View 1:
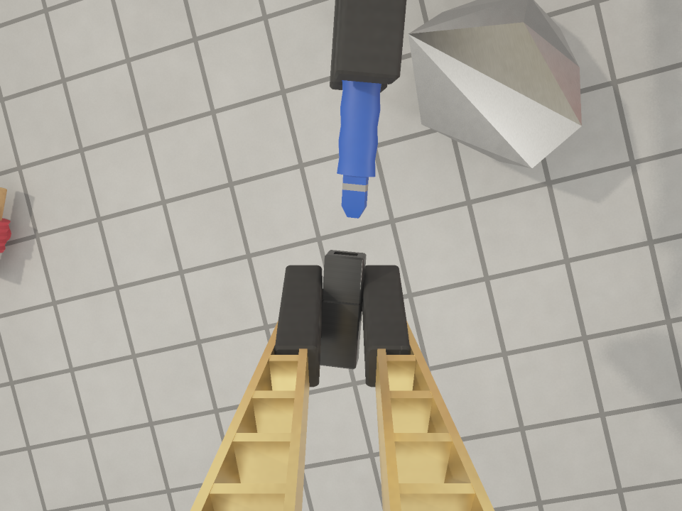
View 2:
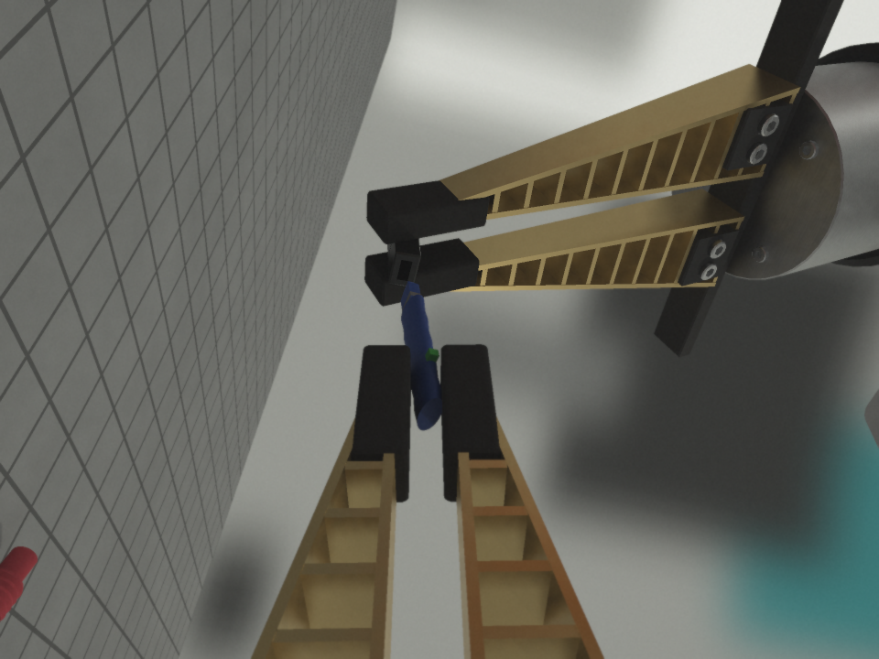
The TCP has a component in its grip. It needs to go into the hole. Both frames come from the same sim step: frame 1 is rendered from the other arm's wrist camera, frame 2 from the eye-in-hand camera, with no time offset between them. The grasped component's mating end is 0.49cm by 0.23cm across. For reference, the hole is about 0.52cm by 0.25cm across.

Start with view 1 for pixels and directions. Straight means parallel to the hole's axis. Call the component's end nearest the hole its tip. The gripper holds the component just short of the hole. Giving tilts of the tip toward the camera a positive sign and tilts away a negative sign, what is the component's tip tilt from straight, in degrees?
-3.2°

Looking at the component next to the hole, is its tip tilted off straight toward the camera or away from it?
Its tip is tilted off away from the camera.

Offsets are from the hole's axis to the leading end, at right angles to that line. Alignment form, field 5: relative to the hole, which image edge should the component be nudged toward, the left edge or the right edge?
Left edge
